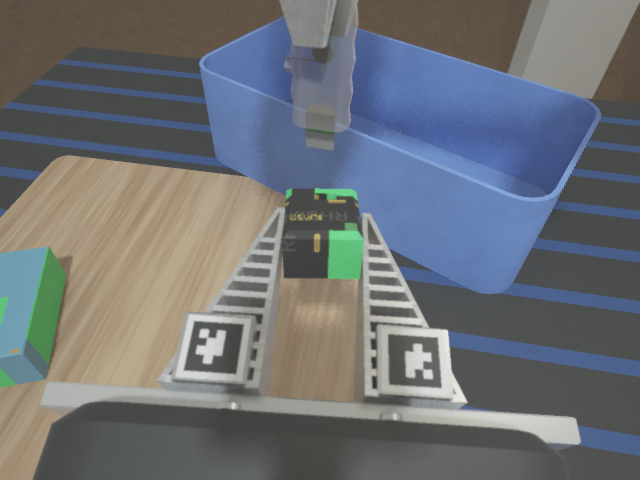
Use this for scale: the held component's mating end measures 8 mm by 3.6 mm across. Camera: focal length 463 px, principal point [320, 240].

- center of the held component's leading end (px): [321, 144]
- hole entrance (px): [325, 196]
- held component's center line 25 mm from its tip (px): [322, 62]
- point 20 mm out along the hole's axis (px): [328, 136]
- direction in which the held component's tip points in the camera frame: [-0.01, 0.64, 0.76]
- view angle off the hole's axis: 60.0°

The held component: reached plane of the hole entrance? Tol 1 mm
no
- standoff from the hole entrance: 18.7 mm
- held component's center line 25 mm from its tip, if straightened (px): [323, 52]
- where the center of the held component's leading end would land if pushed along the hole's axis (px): [319, 201]

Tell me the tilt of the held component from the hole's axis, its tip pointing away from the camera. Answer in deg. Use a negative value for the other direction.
+14.5

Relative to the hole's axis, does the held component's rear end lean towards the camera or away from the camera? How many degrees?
towards, 14.5°

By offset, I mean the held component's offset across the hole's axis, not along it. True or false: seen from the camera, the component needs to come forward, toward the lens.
False

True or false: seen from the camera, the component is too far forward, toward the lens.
True

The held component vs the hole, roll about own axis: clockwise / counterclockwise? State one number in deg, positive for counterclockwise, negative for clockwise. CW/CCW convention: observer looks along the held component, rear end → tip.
-13.5

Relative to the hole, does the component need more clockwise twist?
No.
